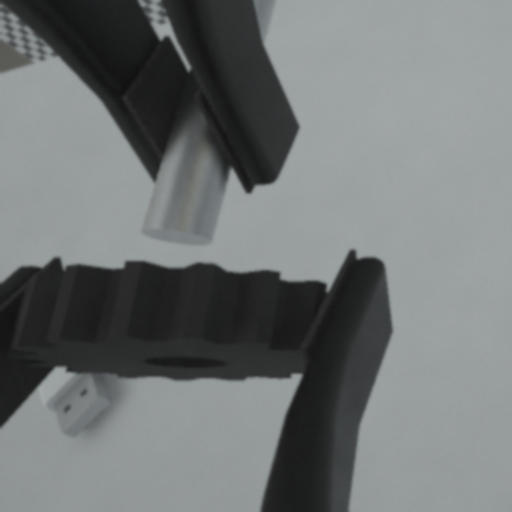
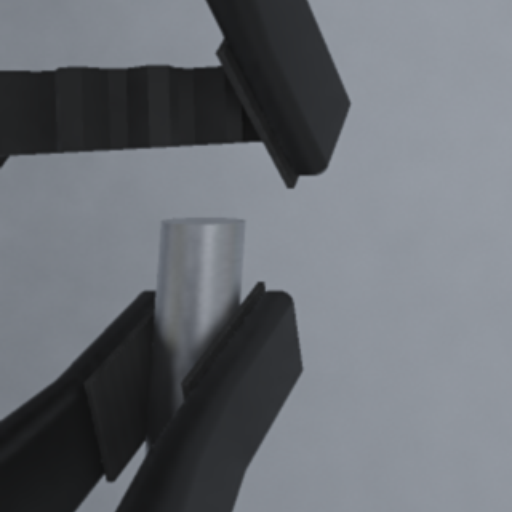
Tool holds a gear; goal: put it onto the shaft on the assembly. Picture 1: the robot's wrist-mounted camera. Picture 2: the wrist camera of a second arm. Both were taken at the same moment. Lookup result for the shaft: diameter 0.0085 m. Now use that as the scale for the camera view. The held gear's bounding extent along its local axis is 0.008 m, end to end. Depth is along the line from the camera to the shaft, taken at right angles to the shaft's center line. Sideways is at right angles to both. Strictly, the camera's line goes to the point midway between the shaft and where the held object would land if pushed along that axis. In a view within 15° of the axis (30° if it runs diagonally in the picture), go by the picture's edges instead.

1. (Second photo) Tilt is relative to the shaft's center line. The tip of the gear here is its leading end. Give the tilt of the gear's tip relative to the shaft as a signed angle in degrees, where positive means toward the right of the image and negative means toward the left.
+5°
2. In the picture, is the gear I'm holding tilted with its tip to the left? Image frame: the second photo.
No
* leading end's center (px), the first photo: (199, 296)
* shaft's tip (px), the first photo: (177, 237)
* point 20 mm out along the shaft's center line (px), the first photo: (129, 404)
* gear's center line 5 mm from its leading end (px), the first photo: (190, 339)
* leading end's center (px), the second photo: (129, 149)
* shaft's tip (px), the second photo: (204, 220)
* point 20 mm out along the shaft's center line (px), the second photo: (216, 41)
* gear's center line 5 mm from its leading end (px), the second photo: (128, 102)
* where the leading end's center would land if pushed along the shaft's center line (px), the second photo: (124, 221)
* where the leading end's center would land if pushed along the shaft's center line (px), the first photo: (215, 233)
